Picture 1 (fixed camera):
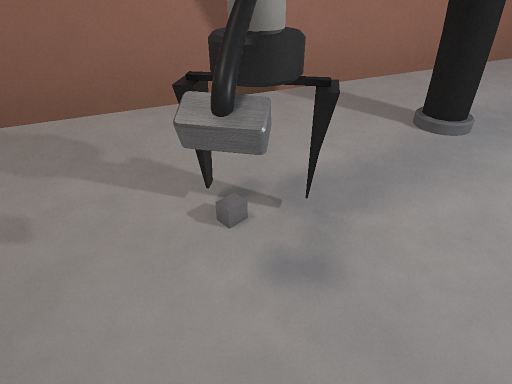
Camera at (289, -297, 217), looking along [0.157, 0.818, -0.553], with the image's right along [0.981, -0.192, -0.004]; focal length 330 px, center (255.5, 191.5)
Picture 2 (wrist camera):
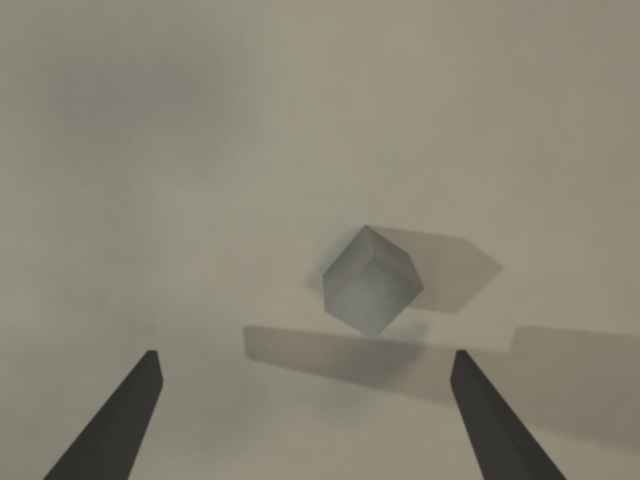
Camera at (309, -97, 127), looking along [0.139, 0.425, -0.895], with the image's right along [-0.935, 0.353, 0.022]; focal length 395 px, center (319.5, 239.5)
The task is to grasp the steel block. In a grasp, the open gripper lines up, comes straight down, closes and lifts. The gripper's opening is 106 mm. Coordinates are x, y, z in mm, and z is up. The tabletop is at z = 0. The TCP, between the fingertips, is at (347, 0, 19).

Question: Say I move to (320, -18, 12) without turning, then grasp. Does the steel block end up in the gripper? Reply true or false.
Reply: true
